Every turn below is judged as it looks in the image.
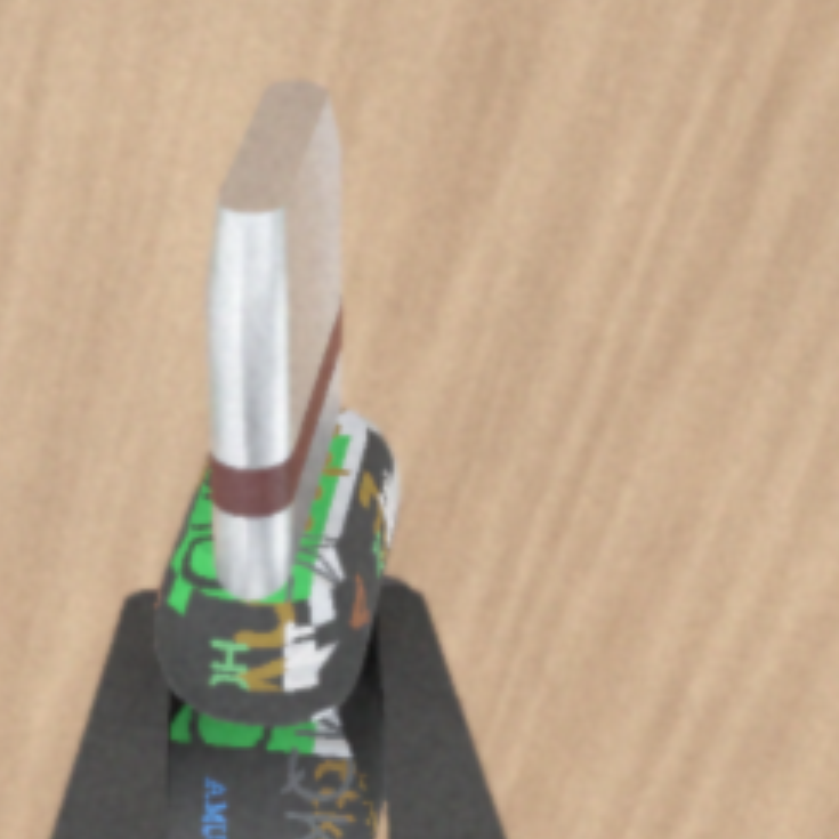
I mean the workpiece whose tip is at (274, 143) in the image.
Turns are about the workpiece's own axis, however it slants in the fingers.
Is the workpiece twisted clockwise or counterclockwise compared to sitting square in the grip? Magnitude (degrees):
Clockwise, 11°
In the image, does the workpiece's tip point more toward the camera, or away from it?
Toward
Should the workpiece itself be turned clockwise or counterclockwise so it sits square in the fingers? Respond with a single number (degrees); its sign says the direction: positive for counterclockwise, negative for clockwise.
11
